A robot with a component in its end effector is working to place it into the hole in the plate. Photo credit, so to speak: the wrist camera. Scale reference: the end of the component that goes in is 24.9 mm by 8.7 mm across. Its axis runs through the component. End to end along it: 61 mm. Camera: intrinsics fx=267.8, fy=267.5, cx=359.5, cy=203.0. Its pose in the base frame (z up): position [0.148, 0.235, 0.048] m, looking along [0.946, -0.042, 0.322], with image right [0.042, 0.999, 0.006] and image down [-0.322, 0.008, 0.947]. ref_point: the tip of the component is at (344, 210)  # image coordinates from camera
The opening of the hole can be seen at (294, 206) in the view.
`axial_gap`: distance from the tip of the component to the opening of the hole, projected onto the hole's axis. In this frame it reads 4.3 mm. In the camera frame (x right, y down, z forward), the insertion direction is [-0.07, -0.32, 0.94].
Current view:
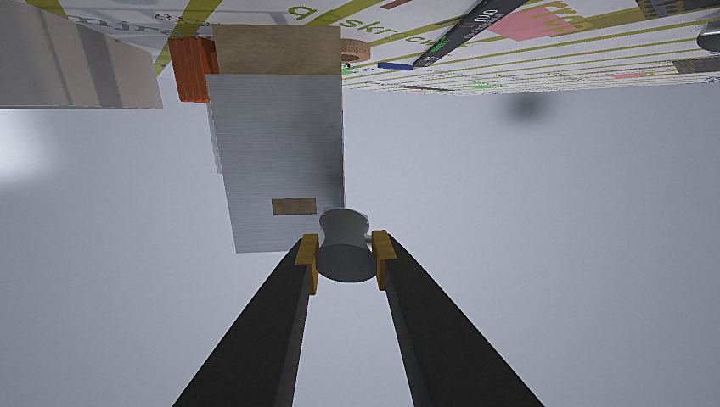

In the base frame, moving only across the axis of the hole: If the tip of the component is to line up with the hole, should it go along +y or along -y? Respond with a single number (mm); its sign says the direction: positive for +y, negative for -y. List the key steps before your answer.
Move right ≈ -30.2 mm, along [0.11, 0.96, 0.24]
Move to the far side ≈ 5.5 mm, along [-0.03, -0.24, 0.97]
y: -30.2 × 0.96 + 5.5 × -0.24 = -30.3 mm
Final answer: -30.3

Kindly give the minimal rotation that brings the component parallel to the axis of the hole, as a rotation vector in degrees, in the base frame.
[0, 0, 0]

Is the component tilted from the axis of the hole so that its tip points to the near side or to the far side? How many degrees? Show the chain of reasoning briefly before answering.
Tip at (344, 210)
50 mm back along its center line: (345, 249)
If it were straight, that would be at (345, 249)
The difference has a component of 0.1 px to the far side
At about 2.05 px/mm, that's 0.1 / 2.05 = 0.0 mm
Its tail end leans asin(0.0 / 50) = 0° that way
Final answer: 0°

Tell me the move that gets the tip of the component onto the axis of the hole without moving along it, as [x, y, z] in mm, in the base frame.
[-3.5, -30.4, -2.1]

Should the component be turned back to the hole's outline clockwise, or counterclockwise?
counterclockwise

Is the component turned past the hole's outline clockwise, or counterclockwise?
clockwise

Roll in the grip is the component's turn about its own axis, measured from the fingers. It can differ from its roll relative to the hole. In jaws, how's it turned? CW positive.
+14°

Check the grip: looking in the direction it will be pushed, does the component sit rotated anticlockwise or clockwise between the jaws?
It sits rotated clockwise between the jaws.

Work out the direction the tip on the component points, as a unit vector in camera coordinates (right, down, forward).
[-0.07, -0.32, 0.94]

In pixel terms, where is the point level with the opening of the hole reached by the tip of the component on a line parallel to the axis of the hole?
(343, 208)
